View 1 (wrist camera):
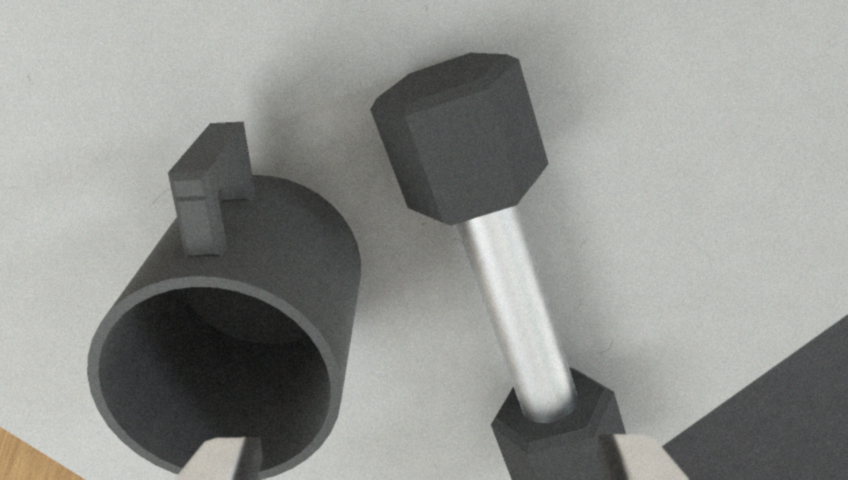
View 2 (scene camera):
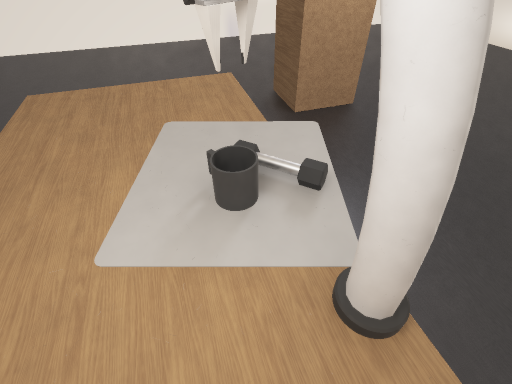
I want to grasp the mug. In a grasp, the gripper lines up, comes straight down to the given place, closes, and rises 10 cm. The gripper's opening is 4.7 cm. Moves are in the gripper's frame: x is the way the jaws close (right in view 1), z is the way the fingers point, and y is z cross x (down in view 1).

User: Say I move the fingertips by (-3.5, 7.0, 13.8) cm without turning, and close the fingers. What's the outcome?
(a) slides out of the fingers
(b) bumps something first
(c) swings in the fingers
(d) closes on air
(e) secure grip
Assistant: e

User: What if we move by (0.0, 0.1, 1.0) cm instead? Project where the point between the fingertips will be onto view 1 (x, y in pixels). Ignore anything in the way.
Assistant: (428, 404)
